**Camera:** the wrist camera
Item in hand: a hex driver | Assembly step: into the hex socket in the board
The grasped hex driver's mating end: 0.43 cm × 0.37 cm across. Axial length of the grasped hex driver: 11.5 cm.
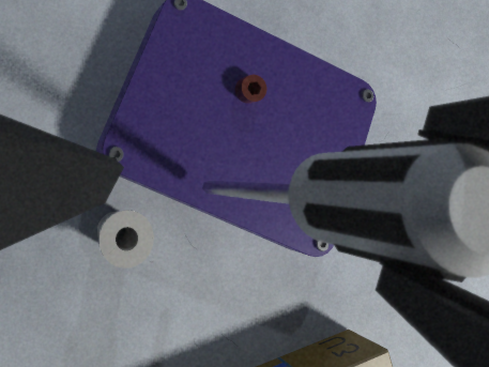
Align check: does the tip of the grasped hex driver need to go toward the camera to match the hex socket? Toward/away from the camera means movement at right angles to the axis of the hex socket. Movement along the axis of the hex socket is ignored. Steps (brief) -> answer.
Tip at (208, 187), hex socket at (254, 87)
Gap along the axis ≈ 1.7 mm
Pushed straight in, it lands at (206, 186)
Its miss has a component of 61.8 px toward the camera
Scale that way ≈ 2.74 px/mm
Offset = 61.8 / 2.74 = 22.6 mm
So: no
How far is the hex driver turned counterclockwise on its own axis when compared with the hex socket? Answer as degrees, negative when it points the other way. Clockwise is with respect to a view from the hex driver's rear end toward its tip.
+5
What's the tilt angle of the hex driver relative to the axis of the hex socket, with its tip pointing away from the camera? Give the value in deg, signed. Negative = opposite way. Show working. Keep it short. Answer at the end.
If it were straight, the hex driver would be seen about 19° from end-on
It's seen about 17° from end-on
Its rear end leans 19 - 17 = 2° toward the camera, so its tip points away from the camera
So: +2
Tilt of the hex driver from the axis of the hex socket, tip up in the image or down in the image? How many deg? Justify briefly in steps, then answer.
Tip at (208, 187)
50 mm back along its center line: (270, 192)
If it were straight, that would be at (275, 195)
The difference has a component of 4.5 px up in the image
At about 4.28 px/mm, that's 4.5 / 4.28 = 1.1 mm
Its rear end leans asin(1.1 / 50) = 1° that way, so its tip points down in the image
So: down, 1°
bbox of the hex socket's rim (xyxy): [247, 81, 260, 94]
